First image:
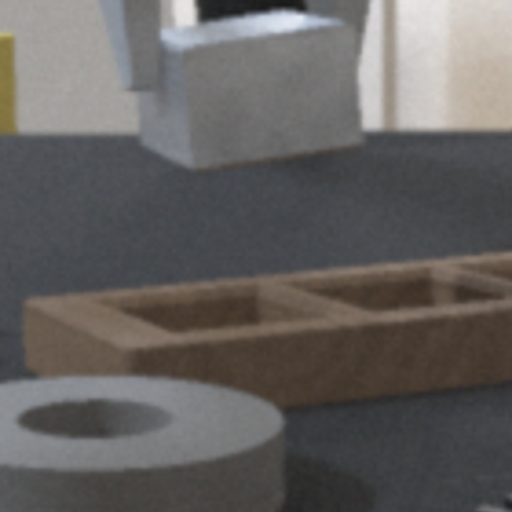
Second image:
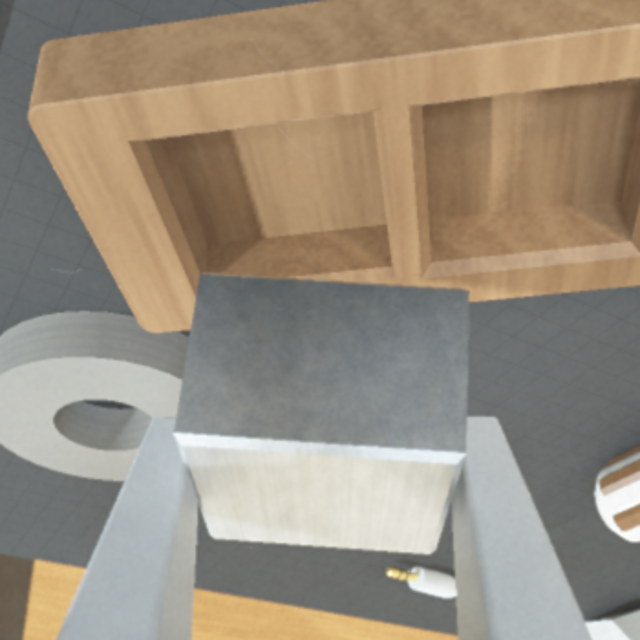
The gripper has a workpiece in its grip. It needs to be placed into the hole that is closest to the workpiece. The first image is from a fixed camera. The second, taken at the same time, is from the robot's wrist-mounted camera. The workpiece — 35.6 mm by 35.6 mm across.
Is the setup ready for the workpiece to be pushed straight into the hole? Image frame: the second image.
No. Swing the workpiece's rear end 5° to the right and 3° nearer to the camera, pivoting on its leading end. Twist it 8° anticlockwise, as seen from its rear end. Shift the workpiece 8.8 mm to the left and 6.8 mm further from the camera. Then guide it straight in.

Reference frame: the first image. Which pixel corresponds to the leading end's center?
(247, 148)

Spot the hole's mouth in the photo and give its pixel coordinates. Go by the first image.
(219, 306)

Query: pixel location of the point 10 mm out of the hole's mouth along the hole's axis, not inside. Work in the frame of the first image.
(218, 259)

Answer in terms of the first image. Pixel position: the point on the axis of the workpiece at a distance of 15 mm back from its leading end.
(241, 78)

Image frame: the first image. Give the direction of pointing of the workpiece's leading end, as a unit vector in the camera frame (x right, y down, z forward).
[0.13, 0.97, 0.20]

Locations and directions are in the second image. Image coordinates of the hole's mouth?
(279, 217)

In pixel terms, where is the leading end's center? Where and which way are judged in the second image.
(334, 348)

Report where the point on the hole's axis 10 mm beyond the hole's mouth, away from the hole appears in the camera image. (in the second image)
(278, 262)

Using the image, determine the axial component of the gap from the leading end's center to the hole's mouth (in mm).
32.1 mm

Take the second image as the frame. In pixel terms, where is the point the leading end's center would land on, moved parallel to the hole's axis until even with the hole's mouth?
(331, 188)

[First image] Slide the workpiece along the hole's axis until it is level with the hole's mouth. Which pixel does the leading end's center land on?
(250, 298)

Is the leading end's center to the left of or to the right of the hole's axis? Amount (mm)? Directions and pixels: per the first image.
Right, 6.3 mm

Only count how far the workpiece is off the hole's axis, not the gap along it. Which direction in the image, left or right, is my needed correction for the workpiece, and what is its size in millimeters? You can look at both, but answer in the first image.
Left, 6.3 mm
